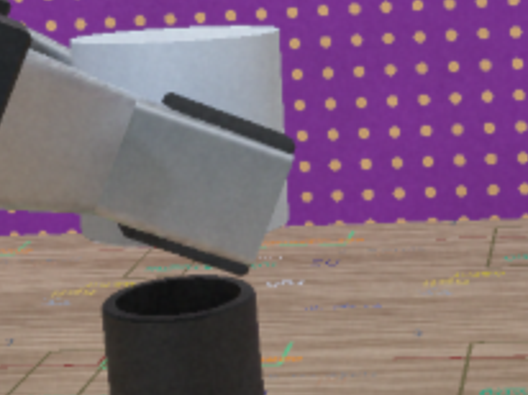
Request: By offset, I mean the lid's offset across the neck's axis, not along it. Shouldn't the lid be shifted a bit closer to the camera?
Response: No
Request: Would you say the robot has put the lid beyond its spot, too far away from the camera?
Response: No
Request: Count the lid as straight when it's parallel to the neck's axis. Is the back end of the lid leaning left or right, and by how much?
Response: Right, 2°
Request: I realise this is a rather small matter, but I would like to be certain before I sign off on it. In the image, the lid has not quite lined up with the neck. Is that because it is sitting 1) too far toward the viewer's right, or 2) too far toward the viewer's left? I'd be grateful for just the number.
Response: 1
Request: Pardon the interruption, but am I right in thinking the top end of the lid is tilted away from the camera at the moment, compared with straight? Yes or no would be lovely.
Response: Yes
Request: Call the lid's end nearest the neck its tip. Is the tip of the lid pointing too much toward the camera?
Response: Yes
